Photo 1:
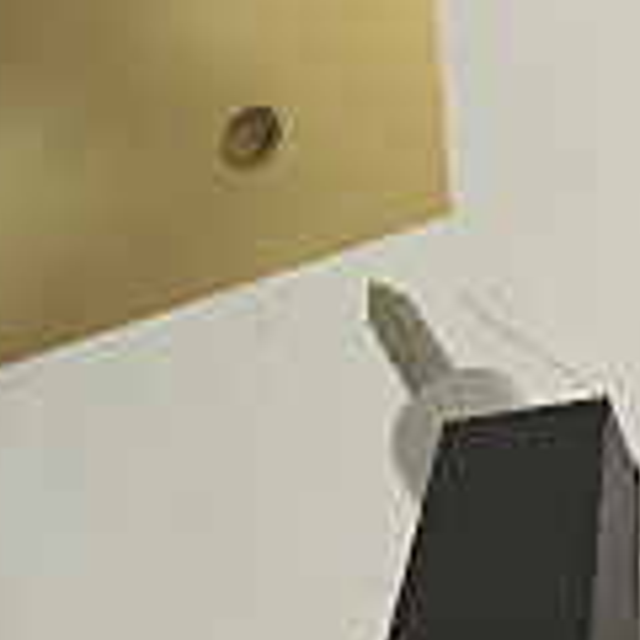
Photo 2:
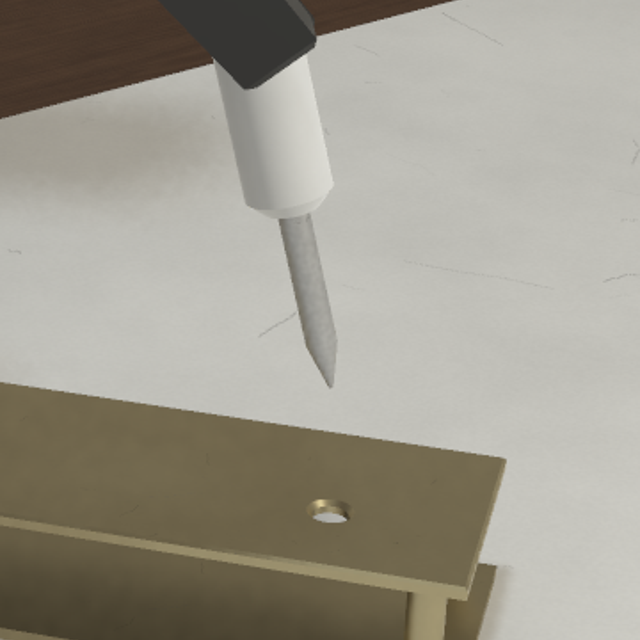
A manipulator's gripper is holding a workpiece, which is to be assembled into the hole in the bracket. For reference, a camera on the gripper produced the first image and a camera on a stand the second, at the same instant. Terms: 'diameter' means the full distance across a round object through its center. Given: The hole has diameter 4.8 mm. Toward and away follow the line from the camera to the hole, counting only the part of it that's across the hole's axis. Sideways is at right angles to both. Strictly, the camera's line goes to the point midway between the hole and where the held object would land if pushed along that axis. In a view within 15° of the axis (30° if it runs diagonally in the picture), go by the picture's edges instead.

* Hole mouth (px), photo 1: [250, 138]
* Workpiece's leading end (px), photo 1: [373, 283]
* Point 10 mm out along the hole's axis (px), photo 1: [305, 176]
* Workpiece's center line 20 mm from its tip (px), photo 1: [442, 399]
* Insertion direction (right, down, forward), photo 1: [-0.52, -0.27, 0.81]
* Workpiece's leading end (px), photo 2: [331, 387]
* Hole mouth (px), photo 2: [330, 510]
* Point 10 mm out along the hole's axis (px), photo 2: [335, 440]
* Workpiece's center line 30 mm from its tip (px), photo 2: [281, 159]
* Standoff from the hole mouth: 2.03 cm
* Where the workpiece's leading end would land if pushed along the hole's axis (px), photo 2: [321, 532]
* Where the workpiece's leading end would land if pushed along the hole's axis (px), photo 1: [257, 198]
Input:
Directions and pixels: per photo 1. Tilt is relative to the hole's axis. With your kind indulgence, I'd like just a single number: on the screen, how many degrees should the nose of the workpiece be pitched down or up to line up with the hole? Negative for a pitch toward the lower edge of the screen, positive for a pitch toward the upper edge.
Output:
-11°
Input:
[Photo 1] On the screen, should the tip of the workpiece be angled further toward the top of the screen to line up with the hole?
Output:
No
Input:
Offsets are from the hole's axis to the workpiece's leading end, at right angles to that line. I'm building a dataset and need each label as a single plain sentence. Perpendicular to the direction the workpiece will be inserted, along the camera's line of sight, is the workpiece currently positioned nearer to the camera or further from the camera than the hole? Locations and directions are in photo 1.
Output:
It is positioned further from the camera.
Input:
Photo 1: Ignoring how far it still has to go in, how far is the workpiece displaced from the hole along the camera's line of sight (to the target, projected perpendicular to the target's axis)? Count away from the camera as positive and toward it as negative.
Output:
+4.3 mm
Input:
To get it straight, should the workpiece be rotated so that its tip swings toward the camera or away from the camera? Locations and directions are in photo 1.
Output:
Toward the camera
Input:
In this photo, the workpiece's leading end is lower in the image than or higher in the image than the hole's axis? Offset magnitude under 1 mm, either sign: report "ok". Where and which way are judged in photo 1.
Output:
Lower
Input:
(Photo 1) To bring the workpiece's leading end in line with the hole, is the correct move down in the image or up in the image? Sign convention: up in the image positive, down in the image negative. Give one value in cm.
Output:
0.39
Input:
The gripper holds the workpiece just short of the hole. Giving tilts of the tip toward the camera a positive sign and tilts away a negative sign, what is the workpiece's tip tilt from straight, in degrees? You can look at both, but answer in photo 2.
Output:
+3°
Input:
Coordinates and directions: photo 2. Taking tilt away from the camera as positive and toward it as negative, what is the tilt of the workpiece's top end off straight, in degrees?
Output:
+3°
